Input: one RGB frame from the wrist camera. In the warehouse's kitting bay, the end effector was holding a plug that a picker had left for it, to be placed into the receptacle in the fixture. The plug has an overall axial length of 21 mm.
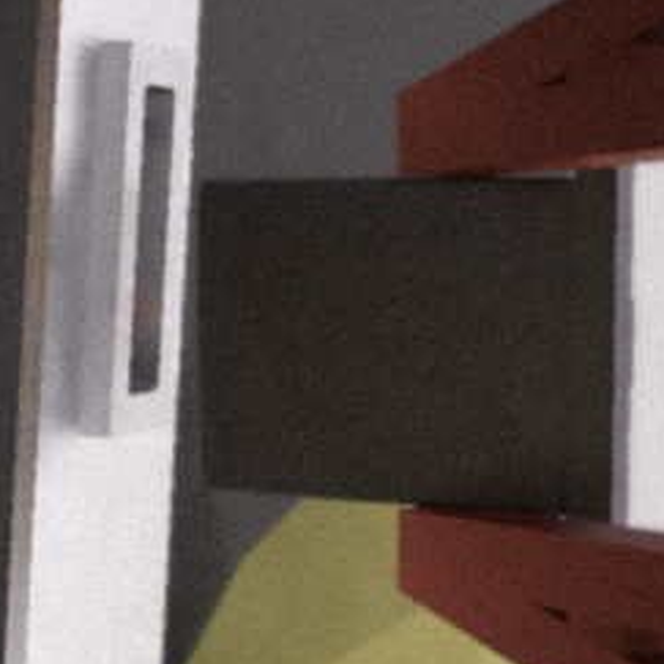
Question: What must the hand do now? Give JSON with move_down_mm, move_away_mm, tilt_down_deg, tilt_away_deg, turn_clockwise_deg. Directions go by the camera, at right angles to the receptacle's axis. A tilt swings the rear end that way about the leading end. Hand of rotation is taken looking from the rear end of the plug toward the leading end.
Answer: {"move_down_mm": -4.9, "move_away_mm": -0.3, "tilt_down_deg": 3, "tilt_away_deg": 0, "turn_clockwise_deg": 1}

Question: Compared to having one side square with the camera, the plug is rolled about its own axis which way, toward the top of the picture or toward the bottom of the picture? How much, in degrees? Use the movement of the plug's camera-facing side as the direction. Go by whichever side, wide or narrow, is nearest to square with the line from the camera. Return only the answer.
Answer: Down, 4 degrees

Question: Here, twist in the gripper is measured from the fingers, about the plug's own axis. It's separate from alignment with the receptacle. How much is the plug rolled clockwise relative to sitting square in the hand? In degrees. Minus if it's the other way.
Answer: -3
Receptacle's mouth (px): (151, 240)
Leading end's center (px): (210, 333)
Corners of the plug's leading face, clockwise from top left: (196, 179), (225, 179), (223, 480), (195, 491)
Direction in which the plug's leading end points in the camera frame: [-0.86, -0.02, 0.52]

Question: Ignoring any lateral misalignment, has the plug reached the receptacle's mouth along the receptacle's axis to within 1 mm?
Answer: No
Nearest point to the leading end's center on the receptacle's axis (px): (215, 244)
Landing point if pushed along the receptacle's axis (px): (147, 327)
